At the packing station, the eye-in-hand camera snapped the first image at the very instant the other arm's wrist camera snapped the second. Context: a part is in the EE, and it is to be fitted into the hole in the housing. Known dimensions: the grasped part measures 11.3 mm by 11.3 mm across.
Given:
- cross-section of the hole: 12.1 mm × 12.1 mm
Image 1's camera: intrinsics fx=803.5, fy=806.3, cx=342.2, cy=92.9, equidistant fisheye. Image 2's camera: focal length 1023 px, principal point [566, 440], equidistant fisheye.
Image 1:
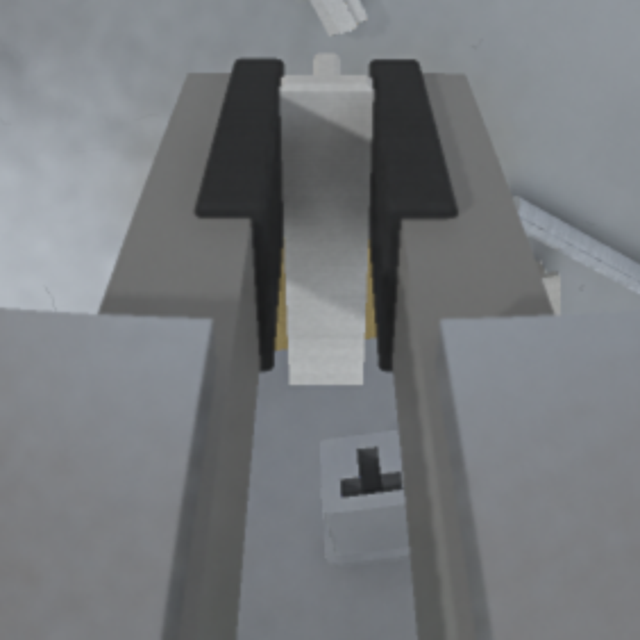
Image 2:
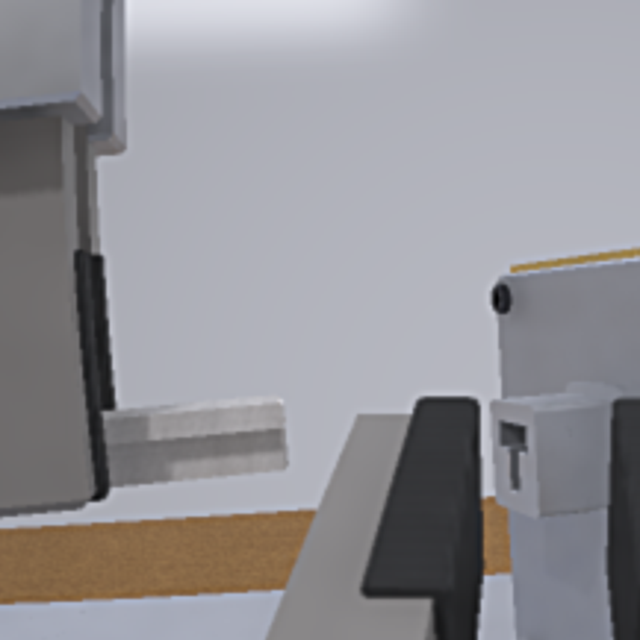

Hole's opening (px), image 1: [369, 469]
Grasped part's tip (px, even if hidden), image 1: [326, 363]
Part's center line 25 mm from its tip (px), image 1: [326, 236]
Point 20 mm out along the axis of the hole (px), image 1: [357, 405]
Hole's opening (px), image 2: [513, 457]
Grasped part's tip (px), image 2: [285, 433]
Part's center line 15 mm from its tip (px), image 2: [192, 442]
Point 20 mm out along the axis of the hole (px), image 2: [404, 470]
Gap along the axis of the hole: 40.4 mm
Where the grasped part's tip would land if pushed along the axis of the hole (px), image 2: [518, 410]
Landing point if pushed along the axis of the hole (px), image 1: [355, 505]
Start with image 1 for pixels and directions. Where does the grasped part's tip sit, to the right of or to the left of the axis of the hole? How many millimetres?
4.0 mm left
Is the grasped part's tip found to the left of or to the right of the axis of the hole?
Left
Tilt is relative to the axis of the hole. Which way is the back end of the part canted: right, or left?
It's canted right.
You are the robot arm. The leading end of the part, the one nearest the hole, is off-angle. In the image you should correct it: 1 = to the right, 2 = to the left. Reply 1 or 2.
1
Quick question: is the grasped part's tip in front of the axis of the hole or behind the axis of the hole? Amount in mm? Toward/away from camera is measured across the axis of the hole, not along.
8.3 mm in front
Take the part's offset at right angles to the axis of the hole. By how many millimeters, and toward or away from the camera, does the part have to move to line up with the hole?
8.3 mm away from the camera.
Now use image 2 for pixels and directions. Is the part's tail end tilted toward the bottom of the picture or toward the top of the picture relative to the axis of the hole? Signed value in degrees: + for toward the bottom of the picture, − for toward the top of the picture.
-0.5
